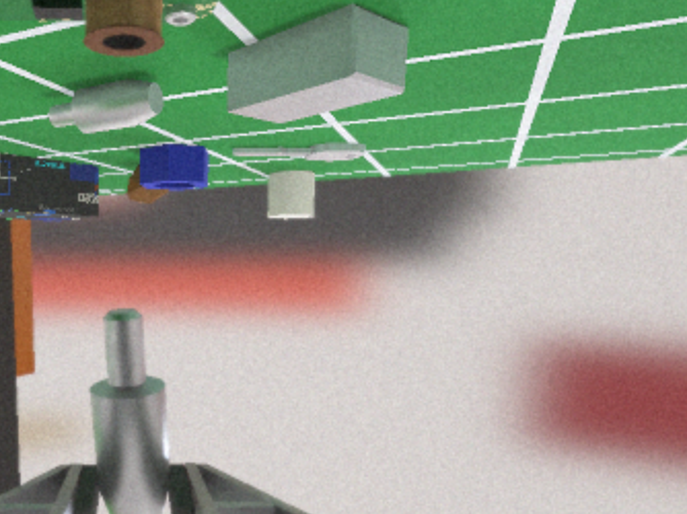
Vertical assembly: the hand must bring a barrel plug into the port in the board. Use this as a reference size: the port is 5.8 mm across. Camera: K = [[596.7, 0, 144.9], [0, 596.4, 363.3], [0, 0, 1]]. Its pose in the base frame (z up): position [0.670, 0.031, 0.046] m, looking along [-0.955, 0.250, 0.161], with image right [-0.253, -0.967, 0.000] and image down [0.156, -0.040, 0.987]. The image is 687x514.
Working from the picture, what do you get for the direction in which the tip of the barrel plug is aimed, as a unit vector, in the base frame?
[0.13, 0.03, -0.99]

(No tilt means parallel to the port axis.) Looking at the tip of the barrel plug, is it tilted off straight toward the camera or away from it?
Toward

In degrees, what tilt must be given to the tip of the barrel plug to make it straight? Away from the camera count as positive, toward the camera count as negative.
+7°

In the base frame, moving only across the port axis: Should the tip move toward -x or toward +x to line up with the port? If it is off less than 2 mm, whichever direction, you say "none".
none

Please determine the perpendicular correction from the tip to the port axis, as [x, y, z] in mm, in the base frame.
[-0.9, -0.2, 0.0]

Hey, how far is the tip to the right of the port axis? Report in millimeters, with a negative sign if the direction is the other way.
-0.4

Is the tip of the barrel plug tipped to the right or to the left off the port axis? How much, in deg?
left, 4 degrees

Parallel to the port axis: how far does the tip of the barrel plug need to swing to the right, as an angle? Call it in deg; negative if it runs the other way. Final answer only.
+4

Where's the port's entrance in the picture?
(124,42)

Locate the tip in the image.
(122,310)

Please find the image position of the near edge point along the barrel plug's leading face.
(122,313)

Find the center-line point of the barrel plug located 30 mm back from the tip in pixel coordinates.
(135,504)

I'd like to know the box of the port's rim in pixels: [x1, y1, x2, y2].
[102, 33, 145, 50]

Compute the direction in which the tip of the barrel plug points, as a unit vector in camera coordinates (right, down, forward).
[-0.06, -0.96, -0.28]

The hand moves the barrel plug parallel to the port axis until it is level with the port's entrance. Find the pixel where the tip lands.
(120,39)
